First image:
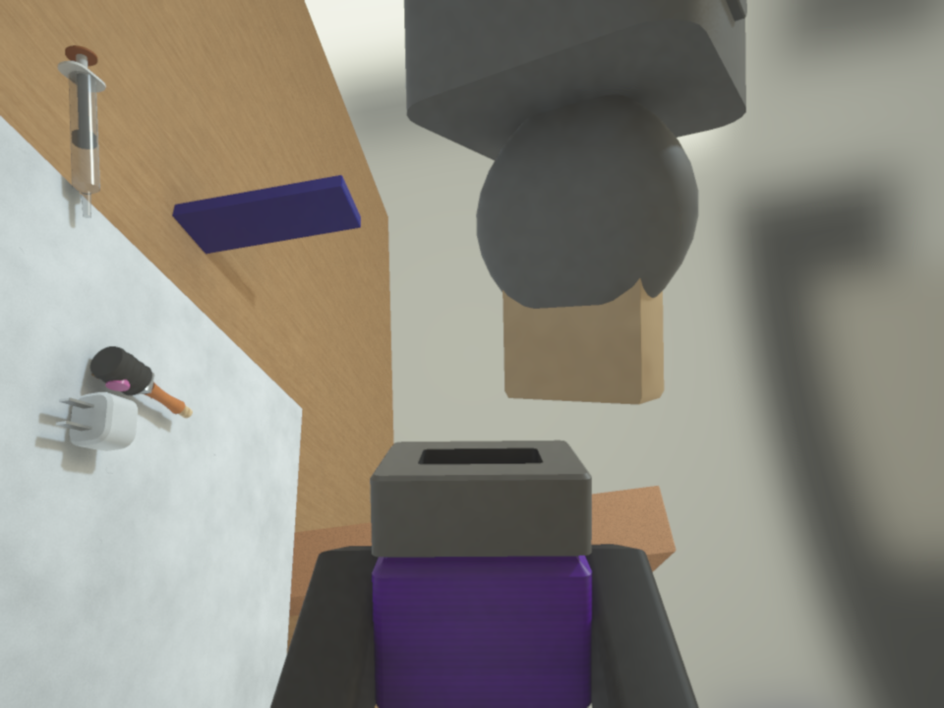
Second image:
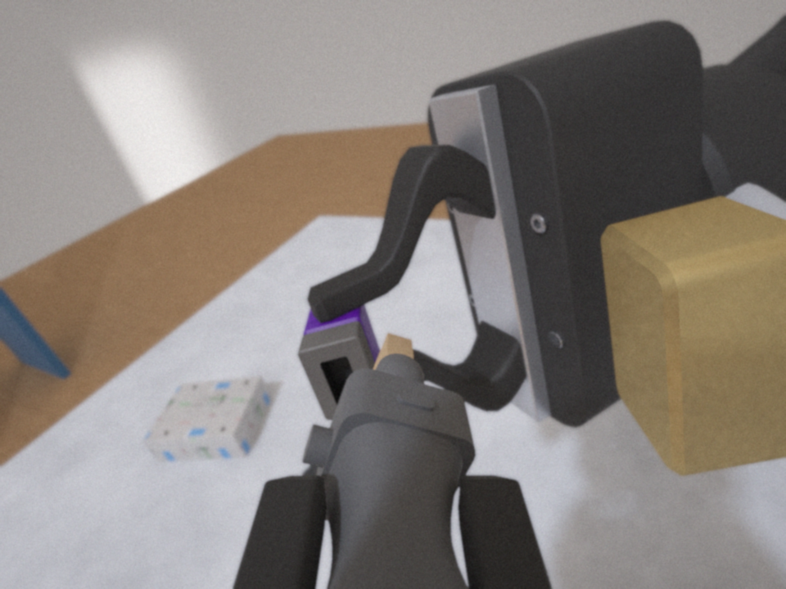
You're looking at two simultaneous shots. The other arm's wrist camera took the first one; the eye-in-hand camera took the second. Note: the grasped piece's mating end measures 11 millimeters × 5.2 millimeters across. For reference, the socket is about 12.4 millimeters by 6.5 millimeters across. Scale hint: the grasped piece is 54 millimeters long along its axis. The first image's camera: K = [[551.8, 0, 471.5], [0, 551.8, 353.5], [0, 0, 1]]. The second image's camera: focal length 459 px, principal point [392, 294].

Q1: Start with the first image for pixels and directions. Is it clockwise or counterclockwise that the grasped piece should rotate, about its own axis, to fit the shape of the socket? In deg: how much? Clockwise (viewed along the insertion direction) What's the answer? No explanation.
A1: 35 degrees counterclockwise

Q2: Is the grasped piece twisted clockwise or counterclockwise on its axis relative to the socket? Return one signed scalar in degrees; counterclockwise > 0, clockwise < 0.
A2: -35

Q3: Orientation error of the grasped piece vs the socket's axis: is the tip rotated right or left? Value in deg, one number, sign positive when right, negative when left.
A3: 1

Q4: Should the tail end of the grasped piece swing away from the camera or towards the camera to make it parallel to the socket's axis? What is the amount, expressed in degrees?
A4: 2 degrees towards

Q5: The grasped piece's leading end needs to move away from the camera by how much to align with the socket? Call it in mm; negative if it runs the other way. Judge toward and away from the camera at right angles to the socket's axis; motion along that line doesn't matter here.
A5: 12.9

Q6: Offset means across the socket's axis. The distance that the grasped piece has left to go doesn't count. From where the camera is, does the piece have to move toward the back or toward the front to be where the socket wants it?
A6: back

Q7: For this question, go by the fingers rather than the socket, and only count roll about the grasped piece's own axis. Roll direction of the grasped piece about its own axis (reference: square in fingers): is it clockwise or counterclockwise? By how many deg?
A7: 19 degrees clockwise

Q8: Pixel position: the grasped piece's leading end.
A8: [582, 398]

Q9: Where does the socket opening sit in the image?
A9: [480, 455]

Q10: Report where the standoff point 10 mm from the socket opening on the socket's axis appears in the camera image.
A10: [479, 359]

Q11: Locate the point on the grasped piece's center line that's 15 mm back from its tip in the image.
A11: [579, 203]

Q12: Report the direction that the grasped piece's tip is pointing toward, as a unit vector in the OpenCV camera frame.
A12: [0.02, 1.00, 0.02]

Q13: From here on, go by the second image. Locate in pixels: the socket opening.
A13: [341, 381]

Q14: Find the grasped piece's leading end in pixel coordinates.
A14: [390, 356]

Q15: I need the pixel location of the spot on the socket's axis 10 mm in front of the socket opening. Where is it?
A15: [338, 409]

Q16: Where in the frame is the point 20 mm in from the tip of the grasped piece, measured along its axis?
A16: [390, 424]

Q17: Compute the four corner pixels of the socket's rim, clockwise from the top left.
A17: [319, 362], [347, 355], [363, 398], [336, 405]

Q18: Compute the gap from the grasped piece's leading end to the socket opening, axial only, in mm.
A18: 8.0

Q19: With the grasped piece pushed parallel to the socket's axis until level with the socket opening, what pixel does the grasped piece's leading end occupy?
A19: [389, 337]

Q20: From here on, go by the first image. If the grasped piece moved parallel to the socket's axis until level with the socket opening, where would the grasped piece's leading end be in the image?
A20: [582, 498]

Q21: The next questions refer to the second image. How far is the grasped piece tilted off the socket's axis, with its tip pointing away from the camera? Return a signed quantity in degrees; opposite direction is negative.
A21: -1
